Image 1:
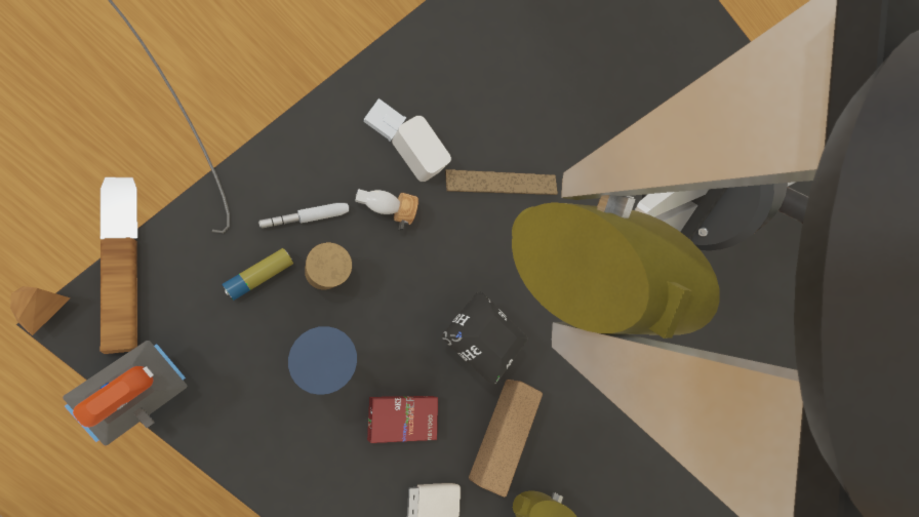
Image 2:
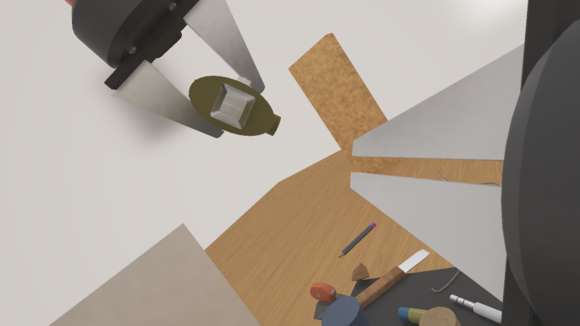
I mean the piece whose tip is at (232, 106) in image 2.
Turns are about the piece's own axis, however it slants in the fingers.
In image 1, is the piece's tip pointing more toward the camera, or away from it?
Away

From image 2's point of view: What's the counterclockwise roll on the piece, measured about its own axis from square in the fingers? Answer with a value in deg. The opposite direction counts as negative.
20

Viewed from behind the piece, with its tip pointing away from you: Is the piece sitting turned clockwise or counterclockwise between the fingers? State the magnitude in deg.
Clockwise, 20°
